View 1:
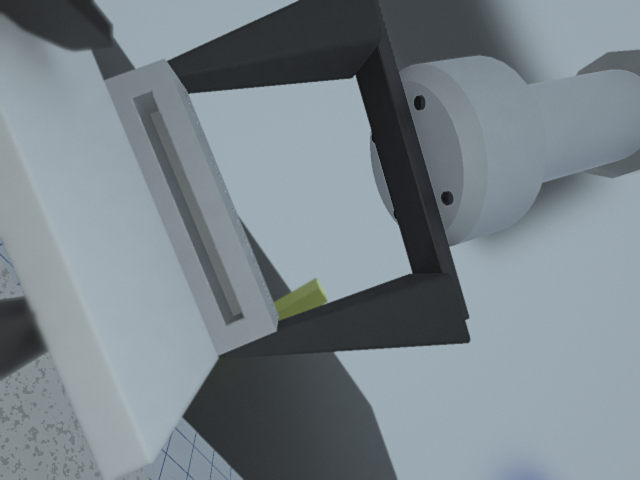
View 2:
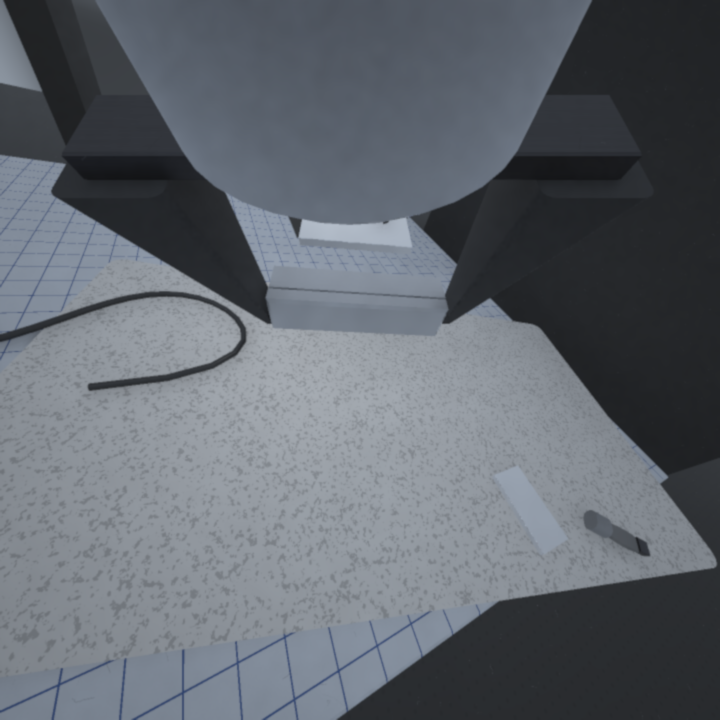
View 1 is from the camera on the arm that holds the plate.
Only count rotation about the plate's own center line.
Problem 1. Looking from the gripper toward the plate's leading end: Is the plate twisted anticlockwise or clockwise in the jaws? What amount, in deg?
22° anticlockwise
